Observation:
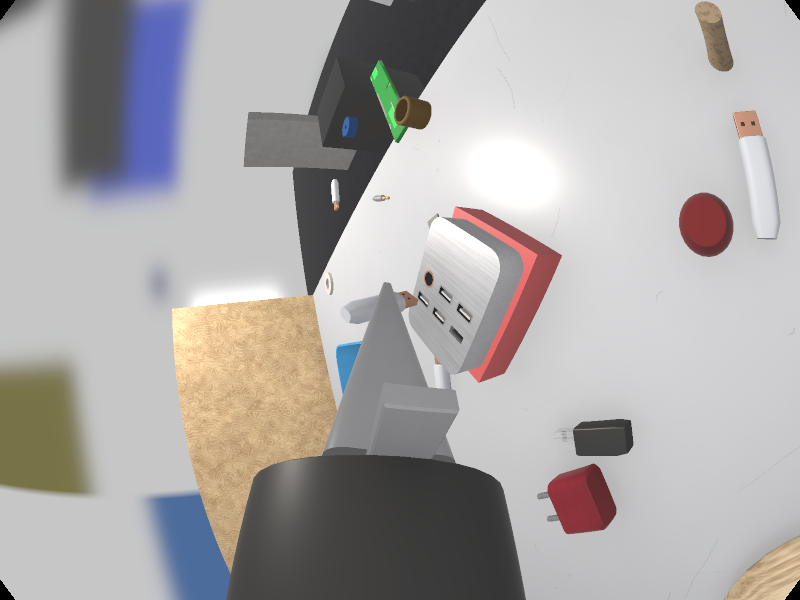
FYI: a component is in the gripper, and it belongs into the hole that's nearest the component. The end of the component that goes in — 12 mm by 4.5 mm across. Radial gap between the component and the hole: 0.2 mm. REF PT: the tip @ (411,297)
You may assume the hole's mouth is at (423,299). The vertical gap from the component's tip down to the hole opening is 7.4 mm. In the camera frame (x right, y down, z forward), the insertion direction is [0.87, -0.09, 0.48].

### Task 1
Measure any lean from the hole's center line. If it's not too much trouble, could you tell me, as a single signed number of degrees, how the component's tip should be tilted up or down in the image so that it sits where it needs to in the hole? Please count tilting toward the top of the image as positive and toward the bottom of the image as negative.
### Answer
-6°
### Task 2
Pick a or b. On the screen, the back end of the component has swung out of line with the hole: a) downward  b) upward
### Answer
a
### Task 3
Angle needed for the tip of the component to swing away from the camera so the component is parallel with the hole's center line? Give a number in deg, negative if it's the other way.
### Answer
-13
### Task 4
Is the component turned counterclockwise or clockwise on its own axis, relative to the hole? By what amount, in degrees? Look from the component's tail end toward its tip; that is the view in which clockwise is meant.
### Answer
0 degrees
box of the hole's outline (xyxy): [417, 291, 428, 307]
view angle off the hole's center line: 57 degrees
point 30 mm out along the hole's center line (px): (382,303)
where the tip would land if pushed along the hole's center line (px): (421,296)
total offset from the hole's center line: 2.9 mm
